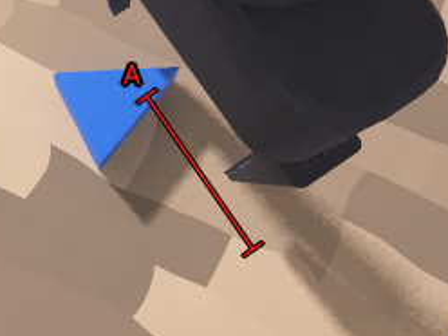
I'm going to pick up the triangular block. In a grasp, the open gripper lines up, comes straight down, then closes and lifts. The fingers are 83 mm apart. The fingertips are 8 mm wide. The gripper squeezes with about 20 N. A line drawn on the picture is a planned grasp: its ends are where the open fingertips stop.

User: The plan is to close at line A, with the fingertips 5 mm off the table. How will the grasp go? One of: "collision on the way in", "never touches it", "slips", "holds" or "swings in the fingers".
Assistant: collision on the way in
